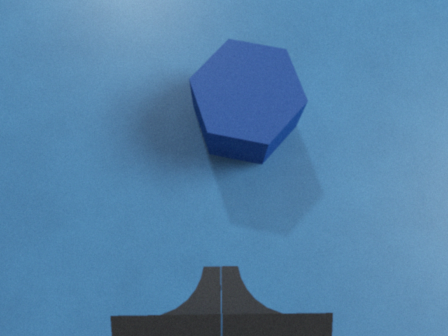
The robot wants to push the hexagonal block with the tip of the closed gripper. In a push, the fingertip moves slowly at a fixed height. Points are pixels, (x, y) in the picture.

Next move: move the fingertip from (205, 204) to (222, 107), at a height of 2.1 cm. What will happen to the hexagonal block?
It slides, and turns clockwise by about 20° (seen from above).

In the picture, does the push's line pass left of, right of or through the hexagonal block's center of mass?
Left of it

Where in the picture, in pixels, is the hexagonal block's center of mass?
(246, 104)

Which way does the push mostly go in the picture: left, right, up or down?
up
